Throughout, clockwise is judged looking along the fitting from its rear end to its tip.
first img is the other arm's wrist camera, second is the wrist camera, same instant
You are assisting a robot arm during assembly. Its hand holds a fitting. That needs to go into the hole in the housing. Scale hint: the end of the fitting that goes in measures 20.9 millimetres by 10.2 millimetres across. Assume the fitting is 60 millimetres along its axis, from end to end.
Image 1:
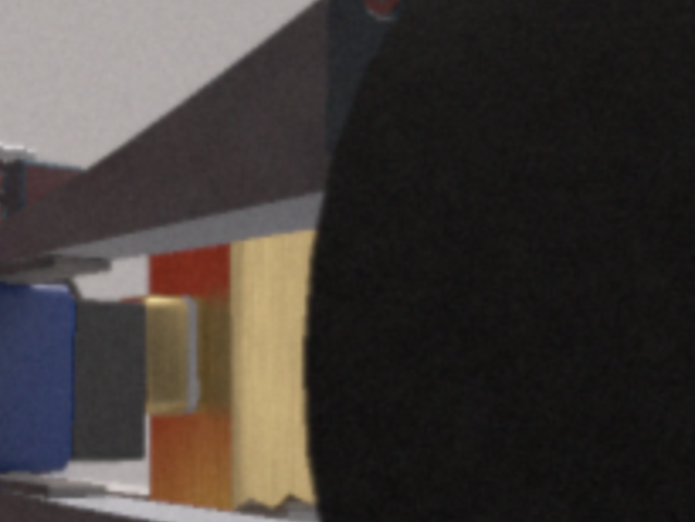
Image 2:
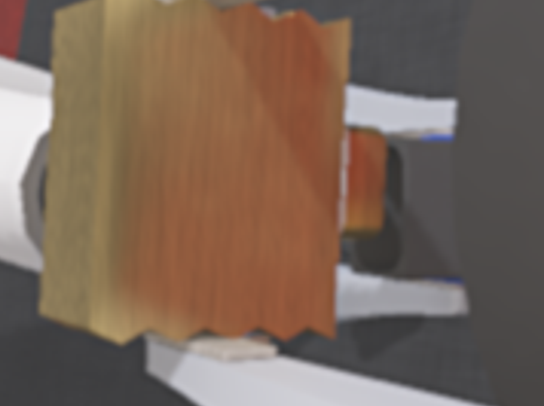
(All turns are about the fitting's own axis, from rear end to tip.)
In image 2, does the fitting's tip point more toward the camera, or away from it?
Away
